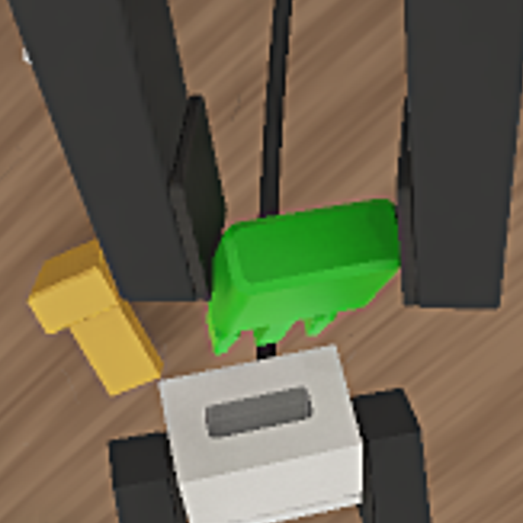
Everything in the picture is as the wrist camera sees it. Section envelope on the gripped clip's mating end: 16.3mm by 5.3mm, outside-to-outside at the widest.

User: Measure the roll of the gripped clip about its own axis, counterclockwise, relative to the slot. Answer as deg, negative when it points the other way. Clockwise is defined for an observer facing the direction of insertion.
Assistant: 3
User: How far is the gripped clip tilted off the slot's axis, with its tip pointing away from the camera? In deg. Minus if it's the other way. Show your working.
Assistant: Tip at [262, 325]
30 mm back along its center line: [305, 263]
If it were straight, that would be at [249, 195]
The difference has a component of 64.0 px toward the camera
At about 7.16 px/mm, that's 64.0 / 7.16 = 8.9 mm
Its rear end leans asin(8.9 / 30) = 17° that way, so its tip points away from the camera
=> 17
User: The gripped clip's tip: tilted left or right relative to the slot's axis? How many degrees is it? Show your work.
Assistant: Tip at [262, 325]
30 mm back along its center line: [305, 263]
If it were straight, that would be at [249, 195]
The difference has a component of 47.7 px right
At about 8.66 px/mm, that's 47.7 / 8.66 = 5.5 mm
Its rear end leans asin(5.5 / 30) = 11° that way, so its tip points left
=> left, 11°
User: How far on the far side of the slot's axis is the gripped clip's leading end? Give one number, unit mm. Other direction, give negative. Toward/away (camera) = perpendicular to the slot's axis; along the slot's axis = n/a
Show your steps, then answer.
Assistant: Tip at [262, 325], slot at [258, 412]
Gap along the axis ≈ 33.2 mm
Pushed straight in, it lands at [274, 432]
Its miss has a component of 22.1 px toward the camera
Scale that way ≈ 5.7 px/mm
Offset = 22.1 / 5.7 = 3.9 mm
=> -3.9
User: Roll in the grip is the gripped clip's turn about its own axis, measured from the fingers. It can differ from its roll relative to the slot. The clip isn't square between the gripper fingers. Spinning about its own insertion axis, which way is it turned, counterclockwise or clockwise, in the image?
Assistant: counterclockwise
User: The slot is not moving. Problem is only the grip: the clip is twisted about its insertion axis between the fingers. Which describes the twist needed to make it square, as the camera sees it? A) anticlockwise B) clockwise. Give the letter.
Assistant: B
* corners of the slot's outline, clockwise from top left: [202, 407], [306, 385], [314, 417], [209, 439]
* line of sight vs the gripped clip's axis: 17°
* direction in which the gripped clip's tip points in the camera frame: [-0.33, 0.23, 0.92]
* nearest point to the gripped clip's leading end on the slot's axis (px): [244, 303]
